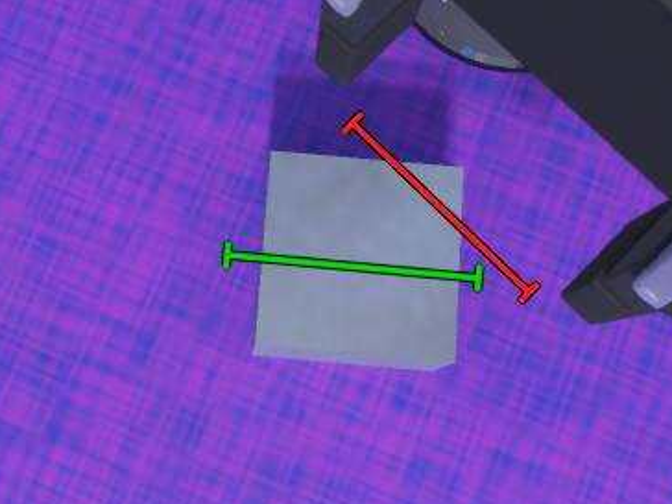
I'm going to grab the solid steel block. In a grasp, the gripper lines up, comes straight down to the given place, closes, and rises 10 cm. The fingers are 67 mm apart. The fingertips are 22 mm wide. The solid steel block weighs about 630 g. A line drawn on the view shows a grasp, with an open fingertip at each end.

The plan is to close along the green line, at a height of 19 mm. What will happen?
It's held firmly, and lifts cleanly.
